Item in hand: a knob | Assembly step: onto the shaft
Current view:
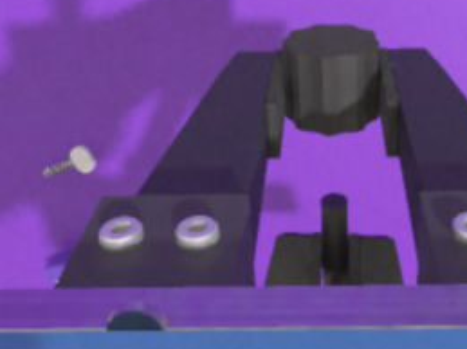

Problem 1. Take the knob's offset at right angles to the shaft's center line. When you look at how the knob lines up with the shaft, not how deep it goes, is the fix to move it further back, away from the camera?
Yes
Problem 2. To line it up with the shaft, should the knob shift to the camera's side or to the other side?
the other side
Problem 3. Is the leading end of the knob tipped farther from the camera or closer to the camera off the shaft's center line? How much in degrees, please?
0.0°
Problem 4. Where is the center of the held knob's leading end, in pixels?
(332, 114)
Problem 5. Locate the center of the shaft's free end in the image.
(334, 200)
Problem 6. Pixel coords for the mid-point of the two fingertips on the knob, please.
(331, 71)
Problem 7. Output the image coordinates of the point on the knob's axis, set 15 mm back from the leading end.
(330, 39)
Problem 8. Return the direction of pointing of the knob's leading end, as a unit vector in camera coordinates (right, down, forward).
[0.03, 0.93, 0.37]
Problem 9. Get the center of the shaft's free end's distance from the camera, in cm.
14.3 cm
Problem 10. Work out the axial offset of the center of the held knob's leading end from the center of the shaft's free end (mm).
21 mm
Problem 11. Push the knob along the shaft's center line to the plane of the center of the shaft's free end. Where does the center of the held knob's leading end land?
(334, 208)
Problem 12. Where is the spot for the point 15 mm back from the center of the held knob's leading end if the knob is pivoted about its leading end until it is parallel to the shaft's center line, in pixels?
(330, 39)
